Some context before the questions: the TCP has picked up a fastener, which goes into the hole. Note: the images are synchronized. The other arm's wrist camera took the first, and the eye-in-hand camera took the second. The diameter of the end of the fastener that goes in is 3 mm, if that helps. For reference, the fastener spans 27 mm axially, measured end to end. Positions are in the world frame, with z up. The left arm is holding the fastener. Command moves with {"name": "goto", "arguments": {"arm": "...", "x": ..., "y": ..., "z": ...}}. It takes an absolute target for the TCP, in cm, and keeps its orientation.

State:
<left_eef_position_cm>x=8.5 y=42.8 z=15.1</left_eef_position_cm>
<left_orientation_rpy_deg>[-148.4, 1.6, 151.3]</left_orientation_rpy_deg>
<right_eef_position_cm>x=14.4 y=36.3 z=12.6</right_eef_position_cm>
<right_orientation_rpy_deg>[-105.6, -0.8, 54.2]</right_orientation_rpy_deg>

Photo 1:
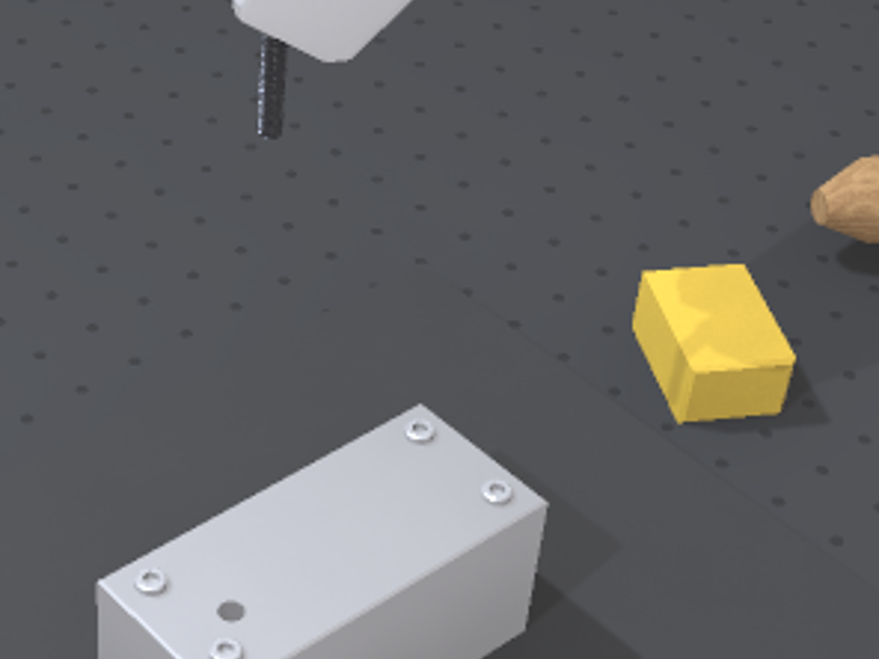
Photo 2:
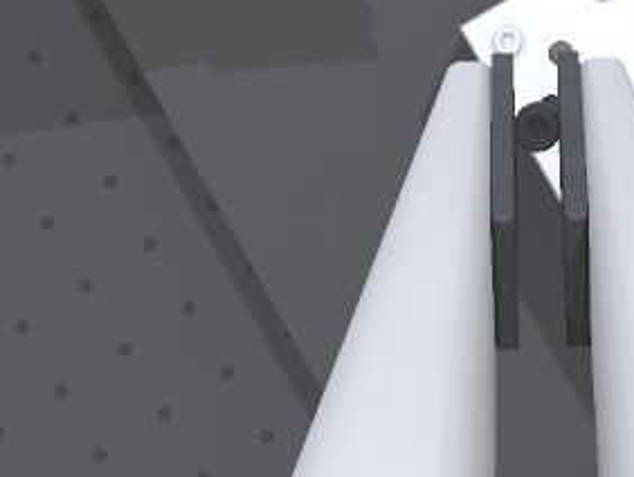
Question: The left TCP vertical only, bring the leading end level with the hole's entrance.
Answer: {"name": "goto", "arguments": {"arm": "left", "x": 8.5, "y": 42.8, "z": 7.0}}
